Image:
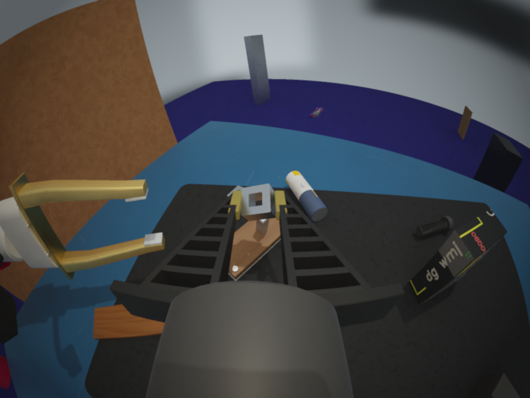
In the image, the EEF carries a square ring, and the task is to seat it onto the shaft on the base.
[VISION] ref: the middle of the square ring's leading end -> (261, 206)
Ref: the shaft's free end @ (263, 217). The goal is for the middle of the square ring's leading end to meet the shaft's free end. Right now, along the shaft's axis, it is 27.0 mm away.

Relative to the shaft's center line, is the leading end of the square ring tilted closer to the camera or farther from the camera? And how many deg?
farther, 14.6°

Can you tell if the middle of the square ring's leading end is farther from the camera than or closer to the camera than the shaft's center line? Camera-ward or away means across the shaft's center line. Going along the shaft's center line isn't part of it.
closer

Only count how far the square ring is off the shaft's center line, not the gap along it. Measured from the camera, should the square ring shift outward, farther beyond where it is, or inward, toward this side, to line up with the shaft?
Outward

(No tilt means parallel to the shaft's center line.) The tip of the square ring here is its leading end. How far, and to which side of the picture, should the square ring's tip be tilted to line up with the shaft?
20.2° to the left

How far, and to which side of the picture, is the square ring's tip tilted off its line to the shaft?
20.2° to the right

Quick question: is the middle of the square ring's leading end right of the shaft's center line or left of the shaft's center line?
left
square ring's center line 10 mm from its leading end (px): (257, 201)
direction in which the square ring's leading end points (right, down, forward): [0.30, 0.37, 0.88]
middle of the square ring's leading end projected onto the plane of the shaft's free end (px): (260, 223)
